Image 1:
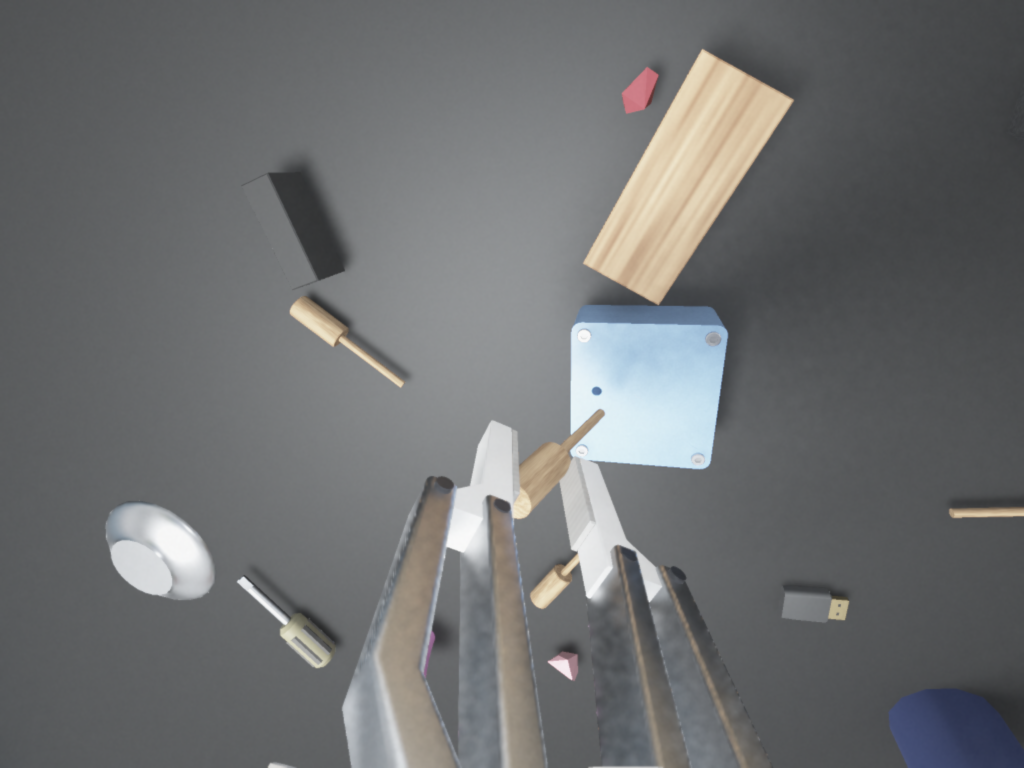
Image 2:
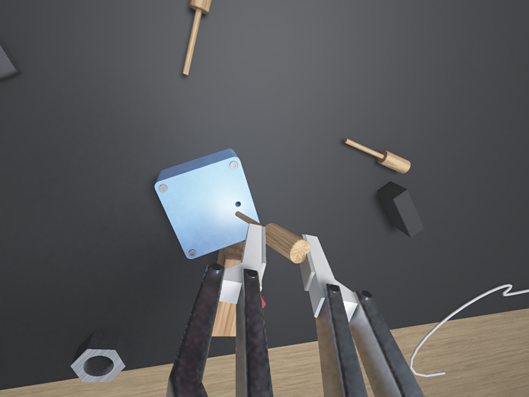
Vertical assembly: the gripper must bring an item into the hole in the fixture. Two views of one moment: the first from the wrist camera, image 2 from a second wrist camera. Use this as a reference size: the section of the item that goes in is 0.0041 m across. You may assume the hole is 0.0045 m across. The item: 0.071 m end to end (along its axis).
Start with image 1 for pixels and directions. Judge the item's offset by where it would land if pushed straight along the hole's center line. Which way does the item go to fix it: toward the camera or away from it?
Toward the camera, 1.2 mm.

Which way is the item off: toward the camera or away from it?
Away from the camera, 1.2 mm.

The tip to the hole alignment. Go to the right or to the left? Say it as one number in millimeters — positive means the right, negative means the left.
-3.0

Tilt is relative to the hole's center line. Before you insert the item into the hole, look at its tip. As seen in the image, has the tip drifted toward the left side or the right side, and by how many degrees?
The right side, 19.5 degrees
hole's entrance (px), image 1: [596, 391]
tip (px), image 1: [600, 413]
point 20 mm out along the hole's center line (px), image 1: [593, 410]
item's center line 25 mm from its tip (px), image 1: [575, 438]
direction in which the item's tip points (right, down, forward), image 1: [0.53, -0.34, 0.78]
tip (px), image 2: [237, 213]
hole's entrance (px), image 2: [238, 204]
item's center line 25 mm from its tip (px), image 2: [255, 224]
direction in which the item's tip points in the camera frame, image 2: [-0.53, -0.23, 0.81]
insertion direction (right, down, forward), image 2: [-0.23, -0.35, 0.91]
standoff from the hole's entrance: 19.2 mm
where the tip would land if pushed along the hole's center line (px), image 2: [233, 203]
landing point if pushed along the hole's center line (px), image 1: [603, 394]

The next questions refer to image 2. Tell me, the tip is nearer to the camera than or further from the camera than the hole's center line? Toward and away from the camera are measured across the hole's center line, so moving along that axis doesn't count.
nearer

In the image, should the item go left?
No

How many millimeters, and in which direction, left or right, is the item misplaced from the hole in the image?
2.9 mm, left
